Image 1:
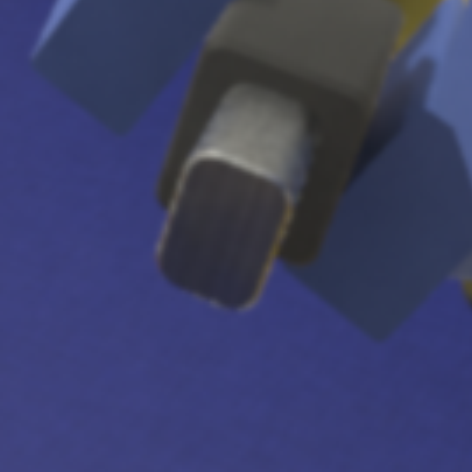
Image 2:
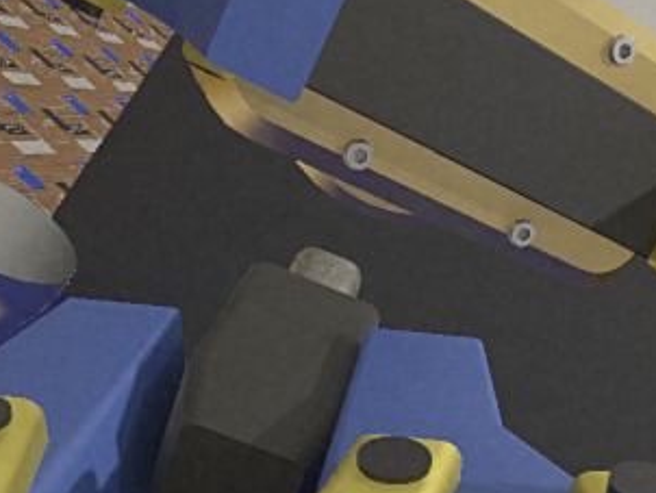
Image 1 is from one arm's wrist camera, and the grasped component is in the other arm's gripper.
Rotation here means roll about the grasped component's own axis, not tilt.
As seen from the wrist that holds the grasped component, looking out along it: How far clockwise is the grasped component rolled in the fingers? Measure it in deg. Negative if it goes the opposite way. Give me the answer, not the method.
18
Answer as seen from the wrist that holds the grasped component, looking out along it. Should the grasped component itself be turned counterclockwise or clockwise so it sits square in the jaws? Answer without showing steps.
Counterclockwise
